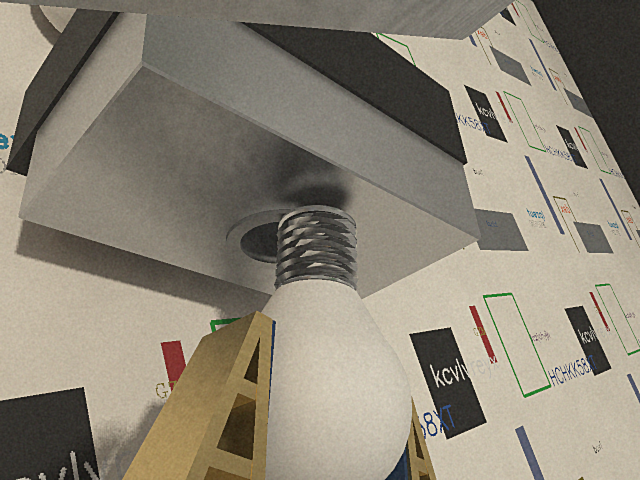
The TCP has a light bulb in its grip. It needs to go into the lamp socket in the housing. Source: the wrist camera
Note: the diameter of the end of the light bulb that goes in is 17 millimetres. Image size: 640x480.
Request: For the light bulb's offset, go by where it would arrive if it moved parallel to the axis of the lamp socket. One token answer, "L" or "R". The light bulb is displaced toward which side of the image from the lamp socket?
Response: R
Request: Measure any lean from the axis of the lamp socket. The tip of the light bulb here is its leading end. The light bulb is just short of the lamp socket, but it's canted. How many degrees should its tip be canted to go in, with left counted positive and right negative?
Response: +5°
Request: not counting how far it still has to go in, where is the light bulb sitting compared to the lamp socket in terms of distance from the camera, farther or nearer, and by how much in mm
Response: nearer, 9.6 mm
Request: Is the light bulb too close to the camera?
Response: Yes.
